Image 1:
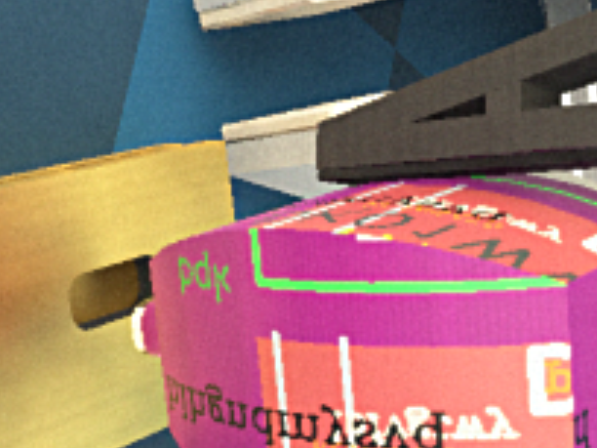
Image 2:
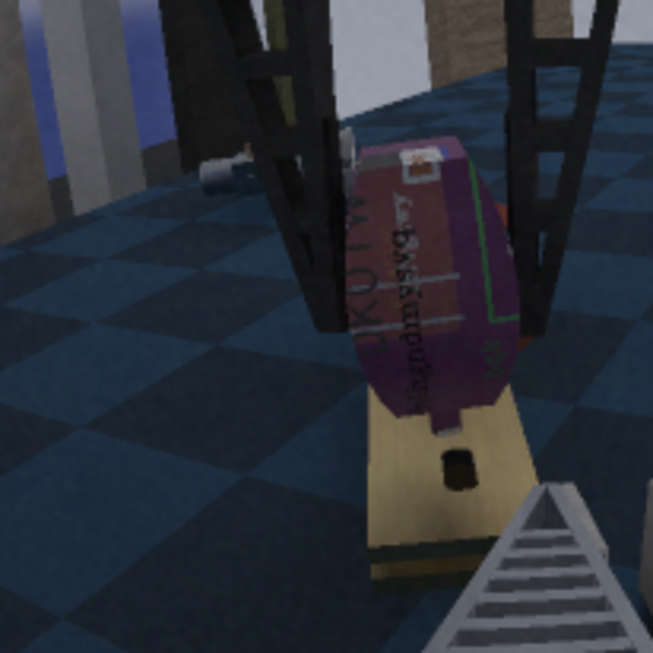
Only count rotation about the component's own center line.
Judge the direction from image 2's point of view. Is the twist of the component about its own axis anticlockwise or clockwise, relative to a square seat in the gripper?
Anticlockwise
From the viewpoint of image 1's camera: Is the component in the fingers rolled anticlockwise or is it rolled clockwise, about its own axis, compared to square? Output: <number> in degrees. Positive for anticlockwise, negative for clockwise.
15
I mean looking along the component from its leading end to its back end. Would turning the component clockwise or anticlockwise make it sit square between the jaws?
Anticlockwise
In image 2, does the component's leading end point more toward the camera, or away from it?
Away
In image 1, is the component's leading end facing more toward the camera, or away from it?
Away
